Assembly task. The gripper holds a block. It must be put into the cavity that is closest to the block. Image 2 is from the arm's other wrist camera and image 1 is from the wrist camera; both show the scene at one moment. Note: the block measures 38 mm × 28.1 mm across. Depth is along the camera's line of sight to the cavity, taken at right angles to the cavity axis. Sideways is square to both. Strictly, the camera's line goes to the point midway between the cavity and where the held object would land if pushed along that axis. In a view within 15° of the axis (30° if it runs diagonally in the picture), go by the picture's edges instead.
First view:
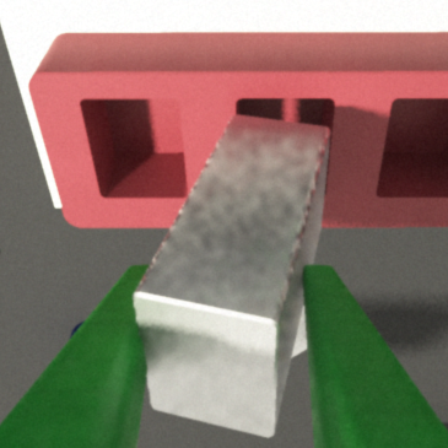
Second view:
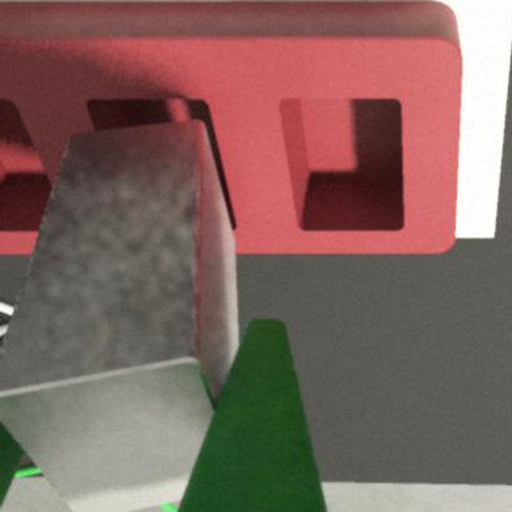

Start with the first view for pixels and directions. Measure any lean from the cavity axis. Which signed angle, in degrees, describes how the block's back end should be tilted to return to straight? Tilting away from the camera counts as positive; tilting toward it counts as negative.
+5°
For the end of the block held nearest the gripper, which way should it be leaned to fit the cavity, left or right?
right
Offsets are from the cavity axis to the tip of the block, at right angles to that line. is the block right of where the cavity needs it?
no
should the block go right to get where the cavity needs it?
yes
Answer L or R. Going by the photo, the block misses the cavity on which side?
L
